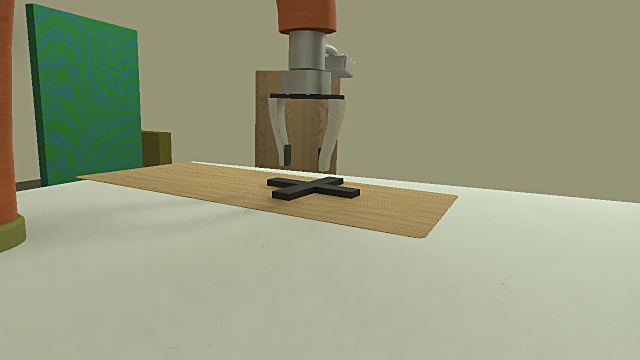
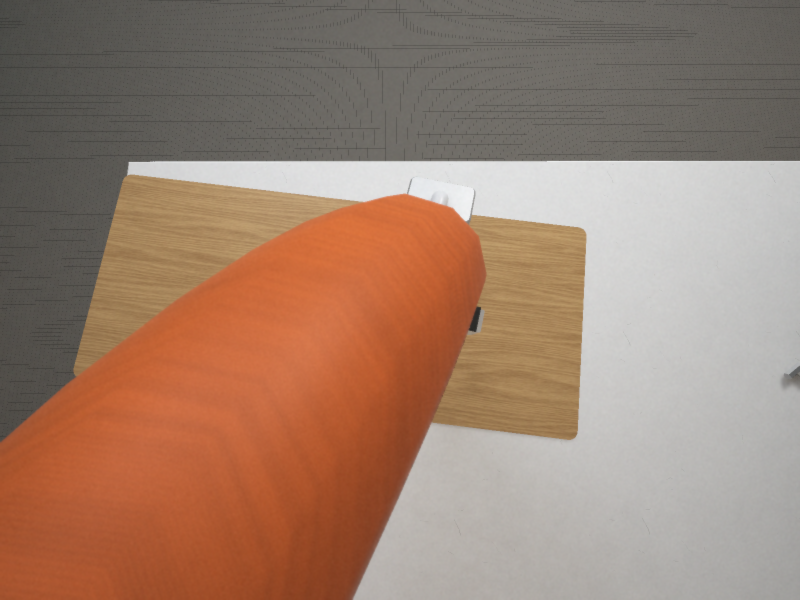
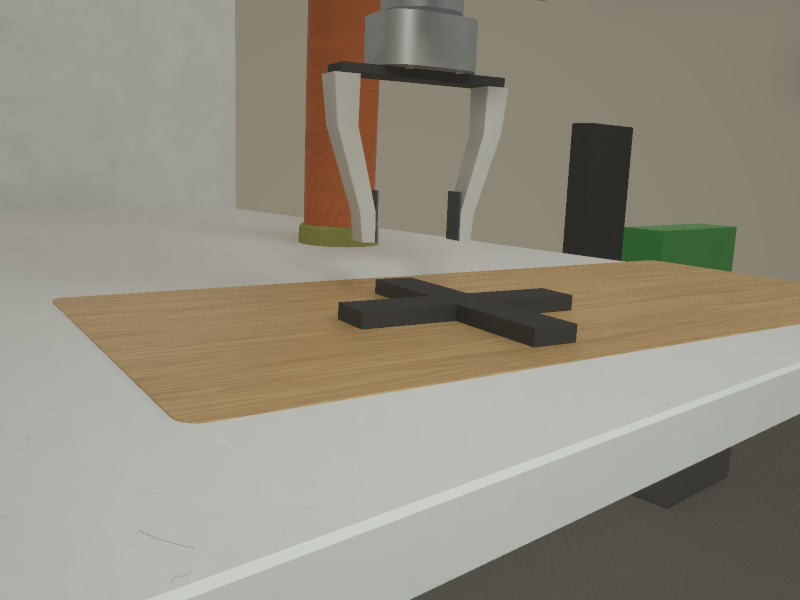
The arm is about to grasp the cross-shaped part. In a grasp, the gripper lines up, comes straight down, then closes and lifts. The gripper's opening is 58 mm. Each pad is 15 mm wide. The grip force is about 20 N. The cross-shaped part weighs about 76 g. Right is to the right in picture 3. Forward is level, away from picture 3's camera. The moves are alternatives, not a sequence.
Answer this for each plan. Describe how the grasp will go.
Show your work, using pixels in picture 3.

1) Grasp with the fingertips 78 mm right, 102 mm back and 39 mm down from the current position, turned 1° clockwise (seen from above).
Open fingertips: [518, 344] and [607, 336]
Their height above the table: 3 mm
Way in: clear.
The fingers overlap it by 7 mm from their tips.
Width at the pads: 28 mm
Once gripped, the pads press on it head-on.
Weight: about 76 g
Center of mass: [462, 306], 82 mm horizontally from the middle of where it's gripped
The pads can hold that.
Answer: It's held firmly, and lifts cleanly.

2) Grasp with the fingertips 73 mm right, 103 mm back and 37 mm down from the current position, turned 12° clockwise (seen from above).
Open fingertips: [503, 339] and [605, 336]
Their height above the table: 4 mm
Way in: clear.
The fingers overlap it by 6 mm from their tips.
Width at the pads: 30 mm
Once gripped, the pads press on it about 10° from head-on.
Weight: about 76 g
Center of mass: [462, 306], 81 mm horizontally from the middle of where it's gripped
The pads can hold that.
Answer: It's held firmly, and lifts cleanly.

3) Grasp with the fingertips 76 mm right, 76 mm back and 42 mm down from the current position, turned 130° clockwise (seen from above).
Open fingertips: [549, 347] and [551, 324]
Their height above the table: -1 mm
Way in: a finger hits the cross-shaped part at [551, 327].
Answer: A finger hits the cross-shaped part on the way in.

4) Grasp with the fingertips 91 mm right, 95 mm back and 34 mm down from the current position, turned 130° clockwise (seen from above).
Open fingertips: [587, 340] and [584, 318]
Their height above the table: 8 mm
Way in: clear.
The fingers overlap it by 2 mm from their tips.
They only catch its edge, so the first finger pushes it aside.
Answer: A finger catches its edge, and pushes it aside.

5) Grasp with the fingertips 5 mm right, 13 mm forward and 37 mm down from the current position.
Open fingertips: [378, 295] and [454, 291]
Their height above the table: 5 mm
Way in: clear.
The fingers overlap it by 5 mm from their tips.
Width at the pads: 29 mm
Once gripped, the pads press on it head-on.
Weight: about 76 g
Center of mass: [462, 306], 51 mm horizontally from the middle of where it's gripped
The pads can hold that.
Answer: It's held firmly, and lifts cleanly.
